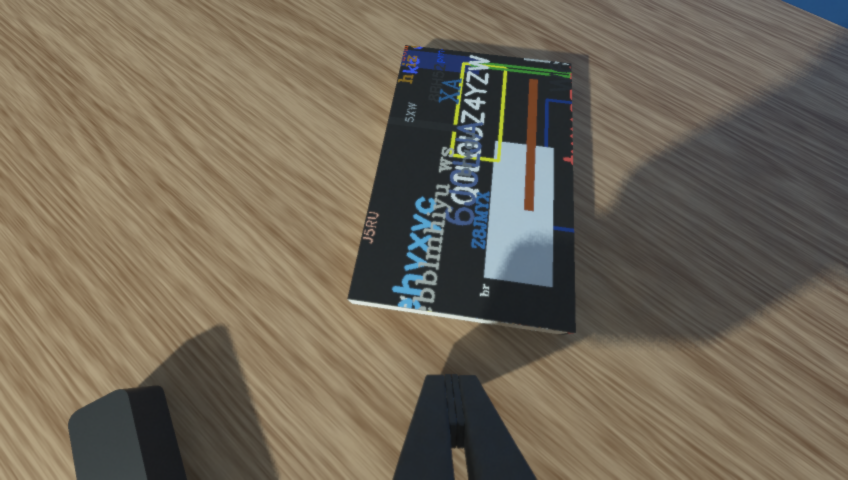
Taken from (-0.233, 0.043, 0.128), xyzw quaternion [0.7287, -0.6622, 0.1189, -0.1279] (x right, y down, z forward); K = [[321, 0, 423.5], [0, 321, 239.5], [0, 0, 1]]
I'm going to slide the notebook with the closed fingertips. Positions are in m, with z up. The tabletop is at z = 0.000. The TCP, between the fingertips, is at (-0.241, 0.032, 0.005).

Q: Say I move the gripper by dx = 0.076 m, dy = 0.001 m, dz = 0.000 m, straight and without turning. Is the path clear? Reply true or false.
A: false

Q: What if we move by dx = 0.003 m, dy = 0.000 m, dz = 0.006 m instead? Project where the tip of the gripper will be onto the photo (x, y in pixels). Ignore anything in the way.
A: (452, 375)
